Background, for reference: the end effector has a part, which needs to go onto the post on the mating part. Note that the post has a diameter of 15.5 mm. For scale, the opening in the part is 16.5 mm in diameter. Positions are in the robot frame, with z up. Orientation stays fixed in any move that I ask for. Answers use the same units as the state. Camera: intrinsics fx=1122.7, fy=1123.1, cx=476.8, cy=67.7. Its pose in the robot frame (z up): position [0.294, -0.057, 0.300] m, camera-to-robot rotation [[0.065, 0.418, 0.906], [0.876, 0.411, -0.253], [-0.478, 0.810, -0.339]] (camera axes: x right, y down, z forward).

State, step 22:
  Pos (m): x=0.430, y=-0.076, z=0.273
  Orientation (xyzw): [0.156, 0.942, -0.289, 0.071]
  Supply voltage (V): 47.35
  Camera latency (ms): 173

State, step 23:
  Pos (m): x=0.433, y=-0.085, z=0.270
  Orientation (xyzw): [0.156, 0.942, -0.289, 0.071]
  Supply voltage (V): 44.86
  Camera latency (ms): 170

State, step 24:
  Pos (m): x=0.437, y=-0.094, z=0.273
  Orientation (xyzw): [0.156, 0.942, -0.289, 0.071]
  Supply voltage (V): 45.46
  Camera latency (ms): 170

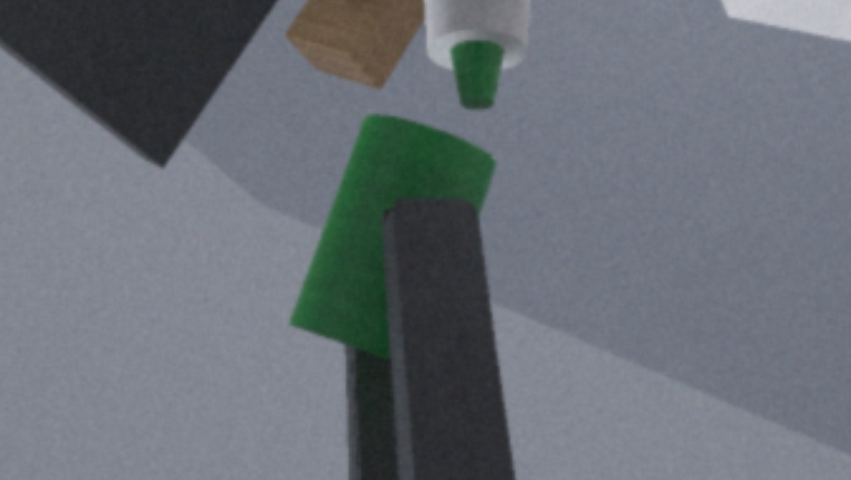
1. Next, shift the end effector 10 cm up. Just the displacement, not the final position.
x=0.000, y=0.000, z=0.100
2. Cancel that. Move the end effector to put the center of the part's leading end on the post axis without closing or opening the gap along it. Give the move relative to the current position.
x=0.002, y=0.005, z=-0.003
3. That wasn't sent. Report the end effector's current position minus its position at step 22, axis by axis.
x=0.007, y=-0.018, z=0.000
